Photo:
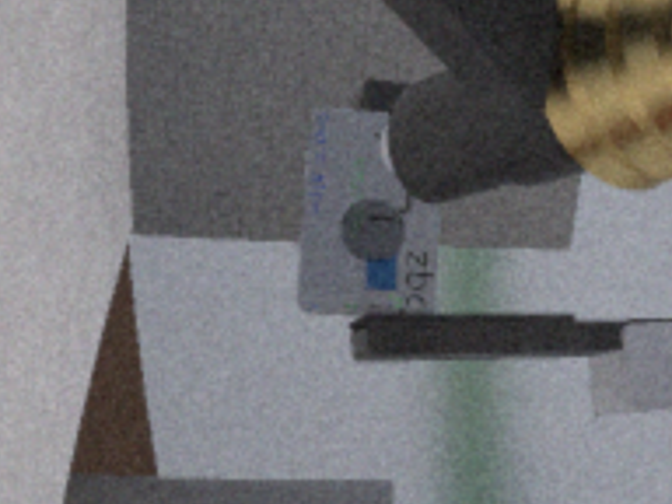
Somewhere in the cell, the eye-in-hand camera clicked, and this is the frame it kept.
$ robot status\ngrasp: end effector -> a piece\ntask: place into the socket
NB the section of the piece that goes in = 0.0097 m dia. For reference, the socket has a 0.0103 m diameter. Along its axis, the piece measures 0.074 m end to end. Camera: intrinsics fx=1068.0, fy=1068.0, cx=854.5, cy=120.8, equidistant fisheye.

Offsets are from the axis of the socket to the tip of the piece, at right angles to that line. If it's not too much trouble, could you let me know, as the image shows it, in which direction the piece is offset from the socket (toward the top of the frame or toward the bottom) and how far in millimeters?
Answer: Toward the top of the frame, 8 mm

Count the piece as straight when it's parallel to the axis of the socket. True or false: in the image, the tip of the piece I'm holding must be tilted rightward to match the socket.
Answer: True

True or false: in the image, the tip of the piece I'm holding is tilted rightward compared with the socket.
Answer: False

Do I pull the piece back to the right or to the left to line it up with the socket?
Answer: left

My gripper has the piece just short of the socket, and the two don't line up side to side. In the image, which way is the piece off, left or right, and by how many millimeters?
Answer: Right, 4 mm

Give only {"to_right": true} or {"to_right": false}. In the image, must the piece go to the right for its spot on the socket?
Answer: {"to_right": false}
